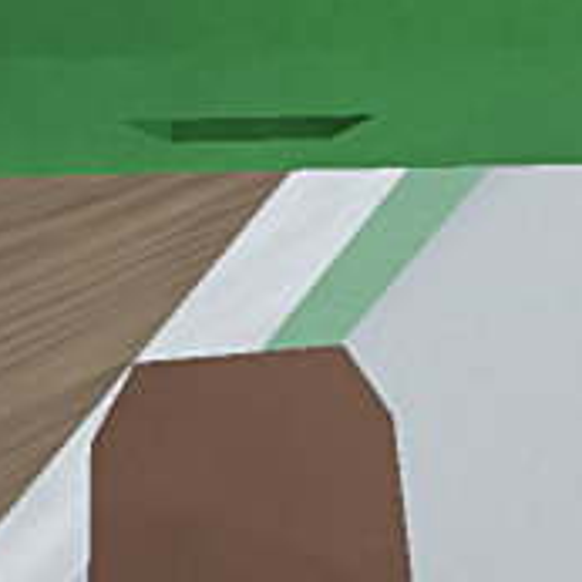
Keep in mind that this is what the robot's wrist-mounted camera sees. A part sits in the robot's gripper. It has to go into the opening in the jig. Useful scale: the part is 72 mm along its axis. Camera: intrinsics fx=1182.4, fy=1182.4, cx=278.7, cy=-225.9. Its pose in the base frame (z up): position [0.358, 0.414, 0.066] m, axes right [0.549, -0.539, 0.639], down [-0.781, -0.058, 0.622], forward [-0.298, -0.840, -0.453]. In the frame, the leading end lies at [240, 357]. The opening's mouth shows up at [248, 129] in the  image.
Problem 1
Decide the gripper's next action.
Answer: Tilt the part's rear end 4° left, pivoting on its leading end. Move the part 5.7 mm away from the camera. Then push it straight in.

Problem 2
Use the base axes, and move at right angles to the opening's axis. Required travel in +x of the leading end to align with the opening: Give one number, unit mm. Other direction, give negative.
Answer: -3.7

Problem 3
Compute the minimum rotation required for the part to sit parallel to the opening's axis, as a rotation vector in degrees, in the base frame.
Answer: [-2, -3, 0]

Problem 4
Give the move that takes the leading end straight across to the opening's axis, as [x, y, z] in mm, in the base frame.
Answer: [-3.7, -4.3, 0.1]

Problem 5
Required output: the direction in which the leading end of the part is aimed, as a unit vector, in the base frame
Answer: [0.43, -0.39, -0.81]

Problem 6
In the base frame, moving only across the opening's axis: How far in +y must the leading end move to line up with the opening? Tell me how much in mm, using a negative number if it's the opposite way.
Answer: -4.3

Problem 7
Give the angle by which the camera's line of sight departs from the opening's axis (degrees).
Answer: 72

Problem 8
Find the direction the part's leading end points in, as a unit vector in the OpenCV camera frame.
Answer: [-0.07, -0.82, 0.57]

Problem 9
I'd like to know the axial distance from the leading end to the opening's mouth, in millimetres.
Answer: 17.9

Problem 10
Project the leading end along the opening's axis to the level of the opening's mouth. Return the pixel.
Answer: [242, 106]

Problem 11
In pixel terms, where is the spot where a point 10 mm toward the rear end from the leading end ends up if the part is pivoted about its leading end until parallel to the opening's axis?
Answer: [239, 527]

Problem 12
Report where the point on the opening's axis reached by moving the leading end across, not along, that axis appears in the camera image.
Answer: [247, 369]
